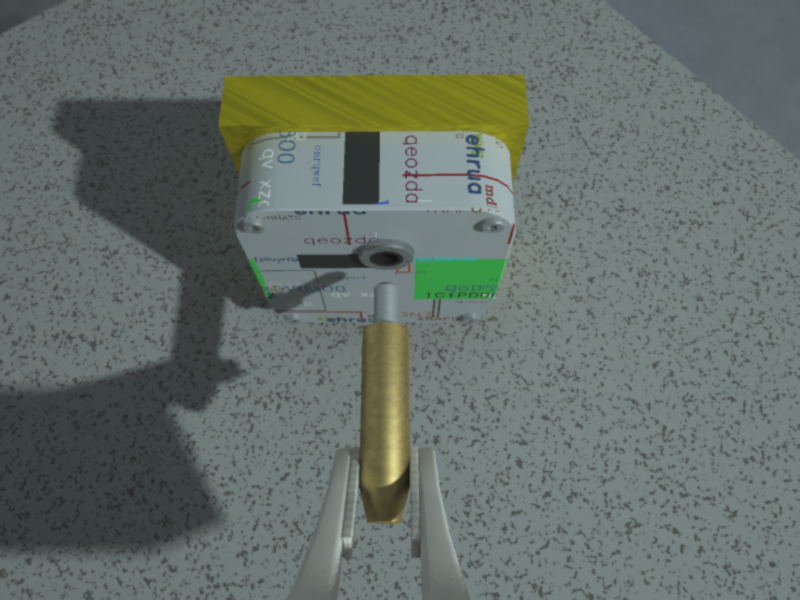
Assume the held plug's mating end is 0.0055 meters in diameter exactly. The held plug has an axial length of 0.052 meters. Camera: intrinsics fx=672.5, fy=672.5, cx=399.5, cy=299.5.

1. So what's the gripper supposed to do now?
It's lined up and straight, so slide it straight in.

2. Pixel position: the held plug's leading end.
(386, 285)

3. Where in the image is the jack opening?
(386, 258)

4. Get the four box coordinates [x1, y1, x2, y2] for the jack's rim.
[373, 253, 398, 264]

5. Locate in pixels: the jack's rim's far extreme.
(386, 264)

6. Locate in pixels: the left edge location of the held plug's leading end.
(377, 285)

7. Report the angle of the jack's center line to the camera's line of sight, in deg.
64

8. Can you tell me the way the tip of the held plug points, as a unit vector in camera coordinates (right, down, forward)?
[0.00, -0.92, 0.39]

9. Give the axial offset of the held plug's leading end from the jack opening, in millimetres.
6.7

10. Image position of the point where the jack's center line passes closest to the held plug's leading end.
(386, 285)

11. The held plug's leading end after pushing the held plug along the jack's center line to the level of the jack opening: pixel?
(386, 259)
